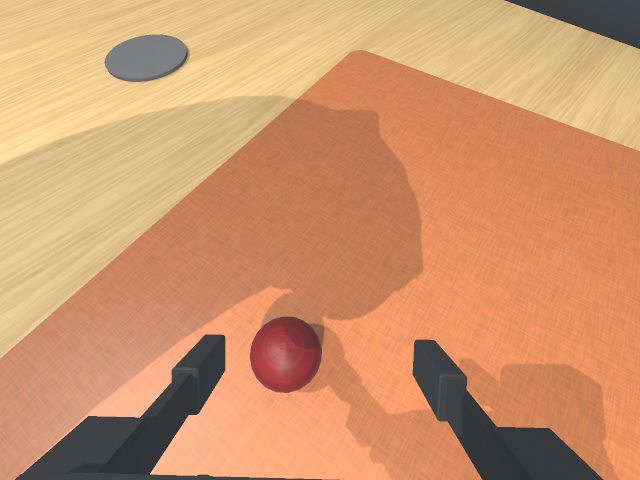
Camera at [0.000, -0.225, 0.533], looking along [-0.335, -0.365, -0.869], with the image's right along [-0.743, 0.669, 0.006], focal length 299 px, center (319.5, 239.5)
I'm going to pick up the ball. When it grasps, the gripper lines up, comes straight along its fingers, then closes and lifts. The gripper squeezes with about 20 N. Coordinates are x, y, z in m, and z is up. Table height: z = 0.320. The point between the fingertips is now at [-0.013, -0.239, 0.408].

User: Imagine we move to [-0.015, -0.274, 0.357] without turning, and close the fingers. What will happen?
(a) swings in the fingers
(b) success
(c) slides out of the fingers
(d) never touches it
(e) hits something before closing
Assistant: c

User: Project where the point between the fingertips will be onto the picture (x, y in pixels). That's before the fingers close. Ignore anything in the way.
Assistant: [281, 320]
